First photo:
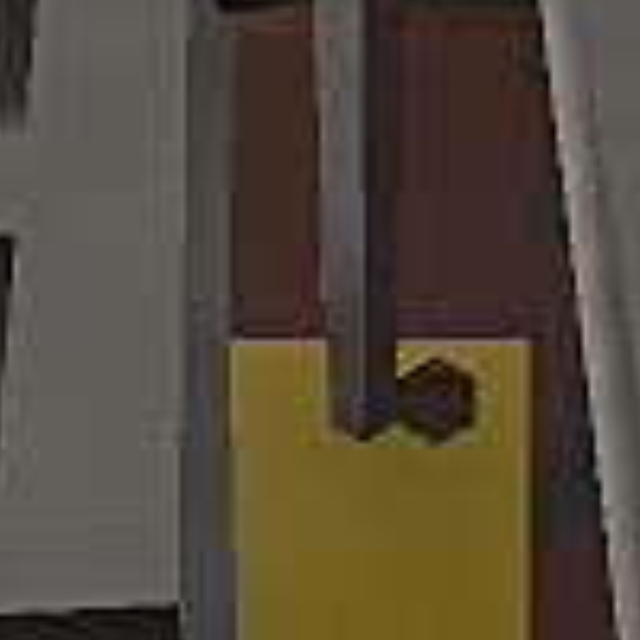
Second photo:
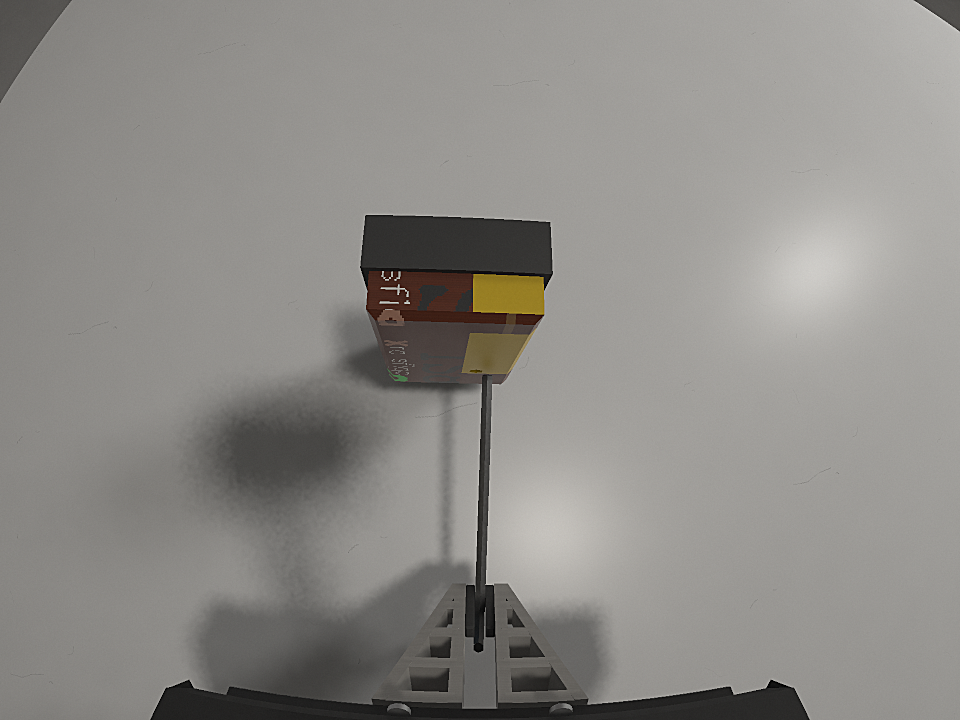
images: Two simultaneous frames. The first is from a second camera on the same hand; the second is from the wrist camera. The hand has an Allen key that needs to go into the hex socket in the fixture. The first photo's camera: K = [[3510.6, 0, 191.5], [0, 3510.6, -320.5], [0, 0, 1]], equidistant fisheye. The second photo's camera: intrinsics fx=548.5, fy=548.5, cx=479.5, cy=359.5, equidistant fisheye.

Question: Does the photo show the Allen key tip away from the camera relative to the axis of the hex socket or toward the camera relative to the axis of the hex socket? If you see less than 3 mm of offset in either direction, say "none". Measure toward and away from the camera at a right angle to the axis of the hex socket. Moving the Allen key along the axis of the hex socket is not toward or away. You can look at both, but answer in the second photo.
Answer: none
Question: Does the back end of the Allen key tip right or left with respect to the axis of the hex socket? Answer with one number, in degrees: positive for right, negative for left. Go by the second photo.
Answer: -1.4
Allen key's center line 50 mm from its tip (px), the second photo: [481, 552]
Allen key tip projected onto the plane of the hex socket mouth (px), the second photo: [487, 371]
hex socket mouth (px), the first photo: [436, 400]
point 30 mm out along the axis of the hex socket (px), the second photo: [474, 477]
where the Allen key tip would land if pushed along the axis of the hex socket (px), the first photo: [363, 413]
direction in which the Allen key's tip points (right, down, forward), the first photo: [0.05, 0.49, 0.87]
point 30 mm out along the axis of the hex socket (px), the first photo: [435, 220]
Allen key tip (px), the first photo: [362, 408]
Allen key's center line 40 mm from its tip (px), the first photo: [358, 42]
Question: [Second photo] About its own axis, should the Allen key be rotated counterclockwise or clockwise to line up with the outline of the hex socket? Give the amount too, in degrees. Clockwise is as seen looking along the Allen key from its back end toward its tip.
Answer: clockwise, 4.6°
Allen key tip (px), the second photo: [487, 375]
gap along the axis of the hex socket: 1.2 mm
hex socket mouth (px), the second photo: [475, 371]
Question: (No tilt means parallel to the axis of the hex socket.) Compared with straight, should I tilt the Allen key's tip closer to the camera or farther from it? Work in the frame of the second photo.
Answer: Farther from the camera.
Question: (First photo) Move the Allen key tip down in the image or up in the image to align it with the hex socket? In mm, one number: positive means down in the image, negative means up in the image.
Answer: -0.5
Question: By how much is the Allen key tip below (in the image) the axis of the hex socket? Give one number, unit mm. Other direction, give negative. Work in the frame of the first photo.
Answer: 0.5
